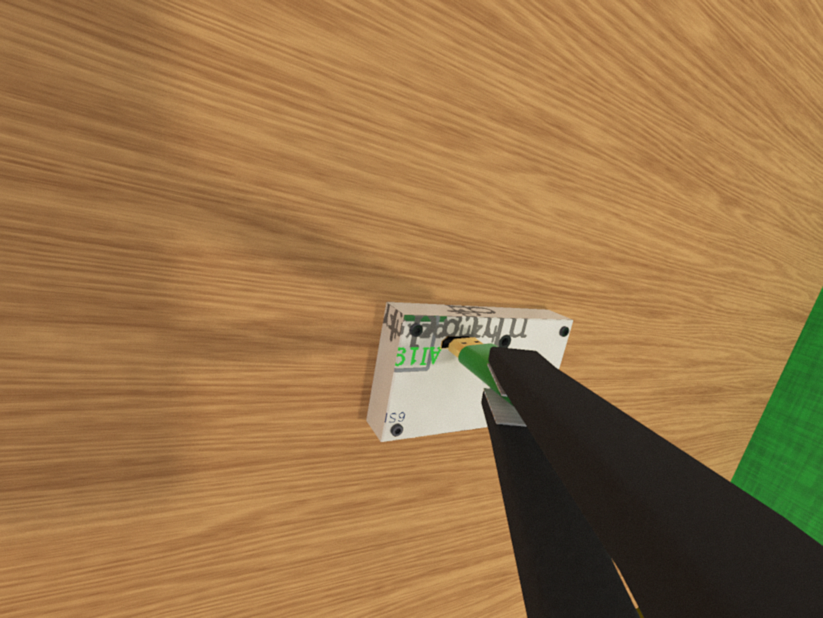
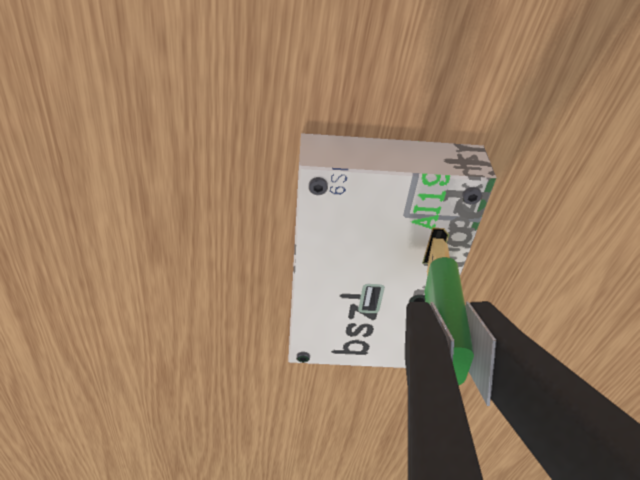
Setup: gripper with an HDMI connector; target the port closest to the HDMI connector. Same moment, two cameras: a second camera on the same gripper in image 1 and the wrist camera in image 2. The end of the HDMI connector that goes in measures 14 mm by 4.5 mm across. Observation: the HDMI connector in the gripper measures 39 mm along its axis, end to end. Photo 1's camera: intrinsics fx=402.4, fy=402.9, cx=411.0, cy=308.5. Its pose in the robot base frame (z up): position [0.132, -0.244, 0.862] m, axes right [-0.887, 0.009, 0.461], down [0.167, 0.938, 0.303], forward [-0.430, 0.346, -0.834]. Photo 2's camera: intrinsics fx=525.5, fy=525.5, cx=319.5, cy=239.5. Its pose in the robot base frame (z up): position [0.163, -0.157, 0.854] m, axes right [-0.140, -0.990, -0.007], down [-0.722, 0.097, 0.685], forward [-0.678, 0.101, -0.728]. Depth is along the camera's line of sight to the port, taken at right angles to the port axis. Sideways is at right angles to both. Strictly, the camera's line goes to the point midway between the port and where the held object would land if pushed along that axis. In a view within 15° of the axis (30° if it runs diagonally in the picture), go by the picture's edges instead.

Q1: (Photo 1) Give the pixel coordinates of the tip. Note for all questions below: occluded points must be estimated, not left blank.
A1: [463, 343]
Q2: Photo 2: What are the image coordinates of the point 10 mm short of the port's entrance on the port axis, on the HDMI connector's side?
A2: [441, 270]
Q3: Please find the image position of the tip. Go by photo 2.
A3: [437, 255]
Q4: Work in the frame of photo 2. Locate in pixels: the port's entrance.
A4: [436, 246]
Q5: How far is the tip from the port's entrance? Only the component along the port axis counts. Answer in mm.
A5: 2.0 mm
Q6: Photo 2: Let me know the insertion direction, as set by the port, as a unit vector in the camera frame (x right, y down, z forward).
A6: [0.01, -0.69, 0.73]
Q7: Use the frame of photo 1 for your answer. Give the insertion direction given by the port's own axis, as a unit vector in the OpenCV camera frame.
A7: [-0.46, -0.30, 0.83]
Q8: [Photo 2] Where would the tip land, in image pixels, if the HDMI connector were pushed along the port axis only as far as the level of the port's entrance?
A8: [436, 250]
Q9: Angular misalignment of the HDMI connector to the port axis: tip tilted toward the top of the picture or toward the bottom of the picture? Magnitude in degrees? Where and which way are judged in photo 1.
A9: Up, 2°
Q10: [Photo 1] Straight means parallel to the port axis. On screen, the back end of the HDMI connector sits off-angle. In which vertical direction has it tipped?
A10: Down
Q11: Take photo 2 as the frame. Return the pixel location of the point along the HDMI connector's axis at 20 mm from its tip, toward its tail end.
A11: [444, 307]
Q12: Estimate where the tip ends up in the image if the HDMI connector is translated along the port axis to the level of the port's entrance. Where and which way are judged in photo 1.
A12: [460, 341]
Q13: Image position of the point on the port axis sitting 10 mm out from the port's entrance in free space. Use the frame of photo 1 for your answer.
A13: [471, 352]
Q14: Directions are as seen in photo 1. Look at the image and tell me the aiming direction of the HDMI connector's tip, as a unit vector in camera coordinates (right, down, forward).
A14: [-0.46, -0.35, 0.81]
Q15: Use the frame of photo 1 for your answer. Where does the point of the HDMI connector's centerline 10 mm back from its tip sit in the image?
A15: [478, 354]
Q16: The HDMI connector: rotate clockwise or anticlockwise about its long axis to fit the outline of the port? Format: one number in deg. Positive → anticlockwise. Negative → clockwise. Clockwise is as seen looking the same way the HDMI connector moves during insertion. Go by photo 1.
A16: -4
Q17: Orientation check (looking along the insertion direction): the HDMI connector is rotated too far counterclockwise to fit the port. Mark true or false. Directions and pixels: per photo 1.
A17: True
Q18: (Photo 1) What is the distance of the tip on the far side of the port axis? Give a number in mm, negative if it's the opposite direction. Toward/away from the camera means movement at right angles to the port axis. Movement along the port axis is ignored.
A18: 1.3
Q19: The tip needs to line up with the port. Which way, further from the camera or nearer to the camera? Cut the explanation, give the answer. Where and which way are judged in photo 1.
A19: Nearer
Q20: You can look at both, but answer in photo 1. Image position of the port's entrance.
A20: [456, 342]
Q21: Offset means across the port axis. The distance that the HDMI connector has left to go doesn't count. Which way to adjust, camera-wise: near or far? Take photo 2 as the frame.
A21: Near.
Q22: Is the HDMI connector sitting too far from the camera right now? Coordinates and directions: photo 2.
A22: Yes
